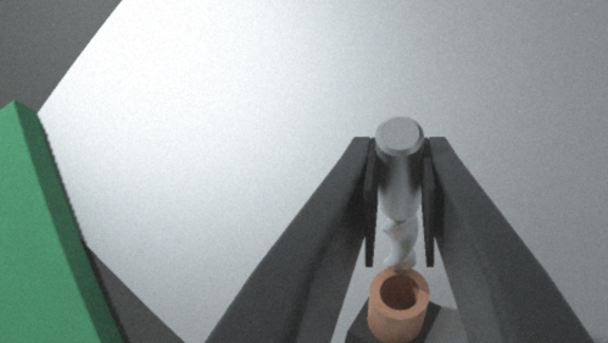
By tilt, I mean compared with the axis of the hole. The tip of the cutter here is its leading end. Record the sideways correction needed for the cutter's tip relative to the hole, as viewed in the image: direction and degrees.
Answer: Left, 3°

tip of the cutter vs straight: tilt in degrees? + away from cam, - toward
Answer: +7°

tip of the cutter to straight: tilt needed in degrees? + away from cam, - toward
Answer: -7°

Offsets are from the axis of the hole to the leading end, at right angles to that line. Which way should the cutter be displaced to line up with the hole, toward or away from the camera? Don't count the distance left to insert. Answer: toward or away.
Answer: toward

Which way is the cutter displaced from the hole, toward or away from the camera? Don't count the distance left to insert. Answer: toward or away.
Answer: away

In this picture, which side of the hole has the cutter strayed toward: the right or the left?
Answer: It has strayed toward the left.

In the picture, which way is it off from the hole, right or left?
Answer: left

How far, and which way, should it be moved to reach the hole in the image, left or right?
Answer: 1.6 mm right
